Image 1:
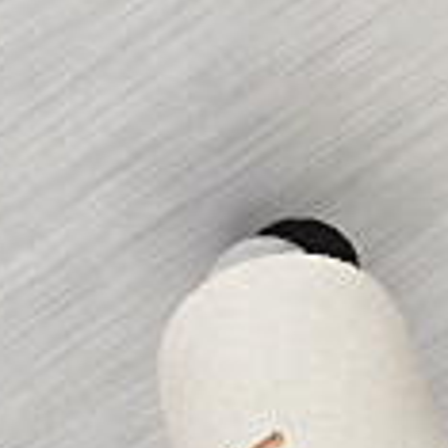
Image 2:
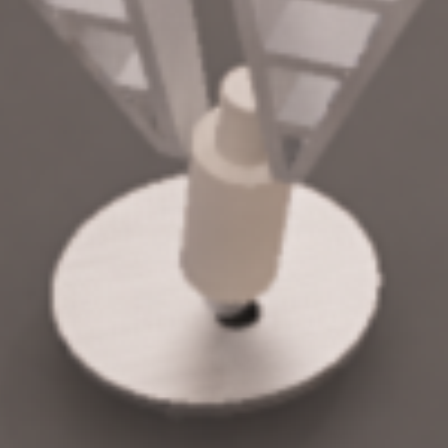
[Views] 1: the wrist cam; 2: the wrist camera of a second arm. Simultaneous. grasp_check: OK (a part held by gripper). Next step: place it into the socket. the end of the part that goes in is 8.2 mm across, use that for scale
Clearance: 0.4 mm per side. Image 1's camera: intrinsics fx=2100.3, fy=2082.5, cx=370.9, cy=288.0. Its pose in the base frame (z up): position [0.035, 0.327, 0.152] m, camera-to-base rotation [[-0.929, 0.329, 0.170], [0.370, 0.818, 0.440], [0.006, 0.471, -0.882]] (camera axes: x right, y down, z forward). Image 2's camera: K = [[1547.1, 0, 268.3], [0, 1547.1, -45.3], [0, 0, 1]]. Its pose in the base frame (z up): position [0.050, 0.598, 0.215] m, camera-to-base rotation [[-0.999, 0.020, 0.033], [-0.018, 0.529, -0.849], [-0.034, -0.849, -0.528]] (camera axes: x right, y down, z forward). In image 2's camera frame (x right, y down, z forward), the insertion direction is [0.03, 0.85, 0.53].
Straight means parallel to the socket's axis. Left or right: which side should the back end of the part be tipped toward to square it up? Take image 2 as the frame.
Left
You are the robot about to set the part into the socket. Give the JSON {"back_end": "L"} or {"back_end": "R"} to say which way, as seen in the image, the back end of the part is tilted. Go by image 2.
{"back_end": "R"}
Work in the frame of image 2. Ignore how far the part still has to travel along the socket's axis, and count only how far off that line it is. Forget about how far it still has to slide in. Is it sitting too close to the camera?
No
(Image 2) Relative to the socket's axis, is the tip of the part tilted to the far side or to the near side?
Far side
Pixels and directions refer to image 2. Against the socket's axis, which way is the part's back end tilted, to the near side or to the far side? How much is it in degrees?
Near side, 9.4 degrees
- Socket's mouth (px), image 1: [300, 270]
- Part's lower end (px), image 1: [261, 280]
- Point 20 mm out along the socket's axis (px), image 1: [293, 406]
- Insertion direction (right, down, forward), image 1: [-0.01, -0.47, 0.88]
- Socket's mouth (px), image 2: [238, 312]
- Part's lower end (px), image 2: [224, 298]
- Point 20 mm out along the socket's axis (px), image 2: [233, 229]
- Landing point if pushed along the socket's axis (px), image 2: [224, 307]
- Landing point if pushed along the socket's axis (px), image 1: [262, 266]
